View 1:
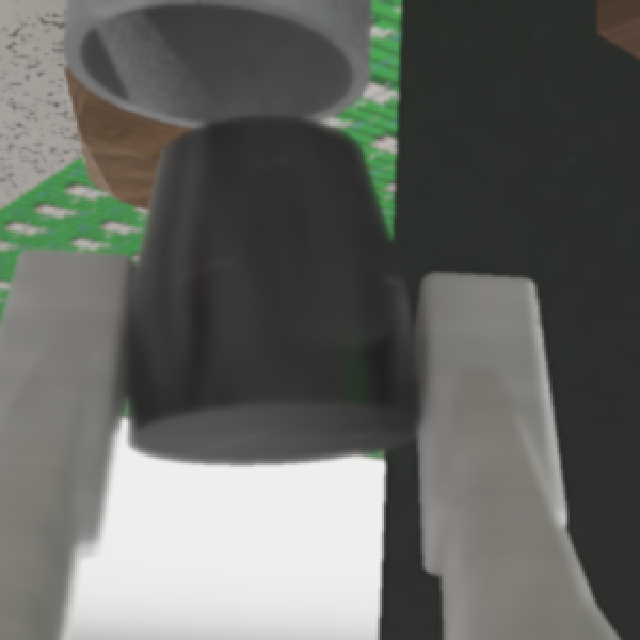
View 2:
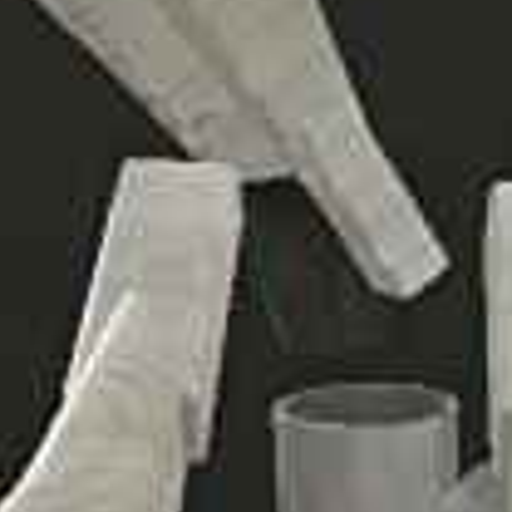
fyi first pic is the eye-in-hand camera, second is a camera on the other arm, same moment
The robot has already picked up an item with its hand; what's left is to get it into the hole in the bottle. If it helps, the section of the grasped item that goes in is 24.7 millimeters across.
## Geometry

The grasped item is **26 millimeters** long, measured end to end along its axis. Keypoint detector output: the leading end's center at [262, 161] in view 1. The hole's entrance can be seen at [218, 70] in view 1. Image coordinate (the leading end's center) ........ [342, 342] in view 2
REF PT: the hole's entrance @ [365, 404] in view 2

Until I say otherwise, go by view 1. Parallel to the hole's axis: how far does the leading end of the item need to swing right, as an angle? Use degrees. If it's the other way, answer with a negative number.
6

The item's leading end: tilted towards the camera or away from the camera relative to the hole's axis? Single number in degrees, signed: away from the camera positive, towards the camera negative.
2

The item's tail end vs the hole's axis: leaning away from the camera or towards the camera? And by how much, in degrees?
towards, 2°

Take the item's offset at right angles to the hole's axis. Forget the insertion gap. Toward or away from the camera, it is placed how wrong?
Too much toward the camera

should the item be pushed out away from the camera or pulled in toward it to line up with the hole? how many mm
pushed out away from the camera, 1.7 mm
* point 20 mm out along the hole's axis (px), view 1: [206, 277]
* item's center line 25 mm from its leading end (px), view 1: [276, 428]
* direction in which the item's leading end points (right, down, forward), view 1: [-0.07, -0.98, 0.17]
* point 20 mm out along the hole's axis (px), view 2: [362, 275]
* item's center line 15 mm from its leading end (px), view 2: [332, 246]
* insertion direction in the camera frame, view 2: [0.01, 0.97, 0.23]
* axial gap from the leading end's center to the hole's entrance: 9.2 mm
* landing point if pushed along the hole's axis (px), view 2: [343, 399]
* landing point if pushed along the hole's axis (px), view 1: [267, 66]

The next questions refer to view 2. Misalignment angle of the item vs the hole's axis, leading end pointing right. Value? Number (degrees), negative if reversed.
4

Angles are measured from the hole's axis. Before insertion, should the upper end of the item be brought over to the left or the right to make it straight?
right
